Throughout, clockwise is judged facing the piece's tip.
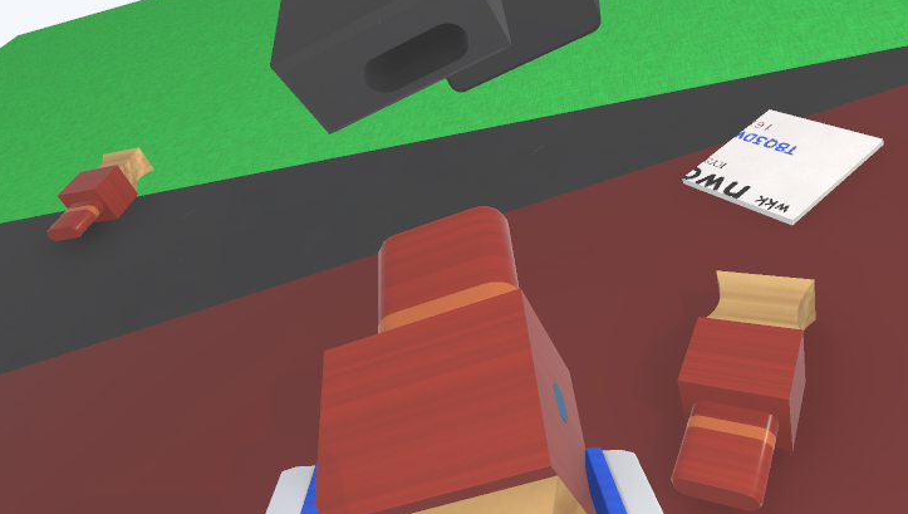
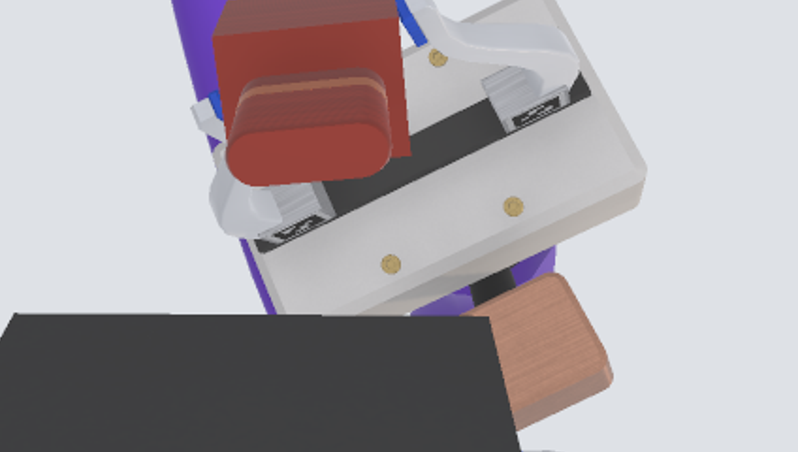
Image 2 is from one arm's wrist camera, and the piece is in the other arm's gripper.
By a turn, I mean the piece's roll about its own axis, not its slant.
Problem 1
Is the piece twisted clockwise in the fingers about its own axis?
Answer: yes

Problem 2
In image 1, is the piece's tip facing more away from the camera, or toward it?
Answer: away
